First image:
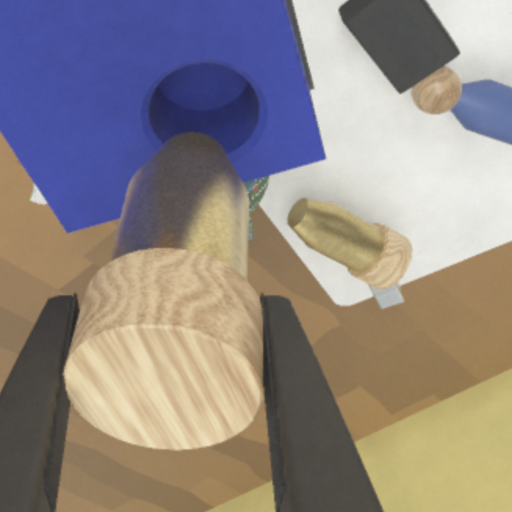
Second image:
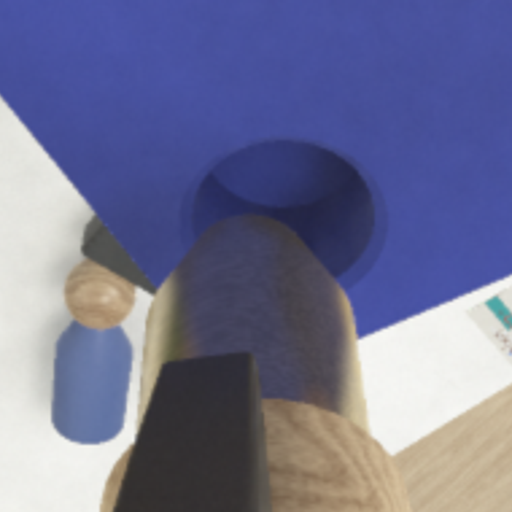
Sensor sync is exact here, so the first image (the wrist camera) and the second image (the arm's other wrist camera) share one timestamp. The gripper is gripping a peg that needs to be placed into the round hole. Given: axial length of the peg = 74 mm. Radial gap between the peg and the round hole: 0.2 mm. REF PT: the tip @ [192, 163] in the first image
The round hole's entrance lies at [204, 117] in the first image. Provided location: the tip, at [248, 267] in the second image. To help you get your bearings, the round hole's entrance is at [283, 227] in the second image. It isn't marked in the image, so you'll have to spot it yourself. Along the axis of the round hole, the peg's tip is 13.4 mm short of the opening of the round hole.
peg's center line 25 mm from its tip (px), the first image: [184, 223]
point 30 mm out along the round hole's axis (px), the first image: [206, 188]
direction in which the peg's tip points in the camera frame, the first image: [0.08, -0.67, 0.74]
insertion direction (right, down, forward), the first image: [0.00, -0.71, 0.71]
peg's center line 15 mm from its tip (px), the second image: [250, 324]
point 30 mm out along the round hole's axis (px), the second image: [284, 350]
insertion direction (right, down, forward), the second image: [0.00, -0.71, 0.71]
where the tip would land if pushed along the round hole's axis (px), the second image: [250, 216]
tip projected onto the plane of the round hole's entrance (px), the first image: [192, 133]
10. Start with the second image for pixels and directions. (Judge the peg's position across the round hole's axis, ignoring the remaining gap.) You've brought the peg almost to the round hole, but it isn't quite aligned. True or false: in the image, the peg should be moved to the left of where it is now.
False
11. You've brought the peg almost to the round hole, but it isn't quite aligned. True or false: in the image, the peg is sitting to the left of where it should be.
True
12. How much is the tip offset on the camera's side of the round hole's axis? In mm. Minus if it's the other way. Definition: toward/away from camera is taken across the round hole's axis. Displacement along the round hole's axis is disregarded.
+2.2
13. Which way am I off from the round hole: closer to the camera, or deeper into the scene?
Closer to the camera.
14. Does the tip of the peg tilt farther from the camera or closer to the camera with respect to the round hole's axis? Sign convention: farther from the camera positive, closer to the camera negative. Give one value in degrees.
+5
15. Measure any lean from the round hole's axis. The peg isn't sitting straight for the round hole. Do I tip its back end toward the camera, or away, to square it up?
Away
